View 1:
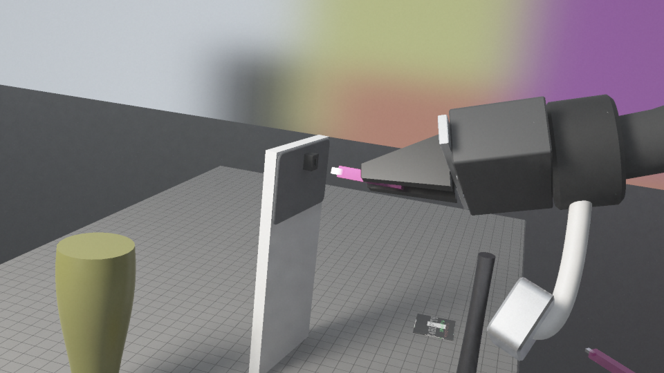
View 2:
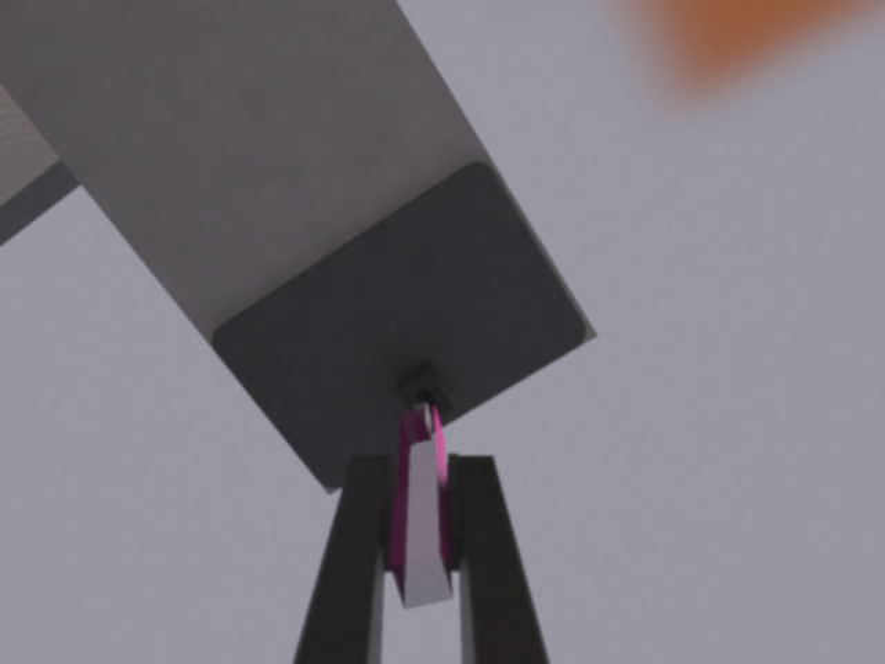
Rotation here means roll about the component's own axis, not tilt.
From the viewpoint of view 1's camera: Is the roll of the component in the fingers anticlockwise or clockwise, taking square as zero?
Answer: Anticlockwise
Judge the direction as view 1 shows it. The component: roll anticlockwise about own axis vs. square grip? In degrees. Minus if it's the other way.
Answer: 15
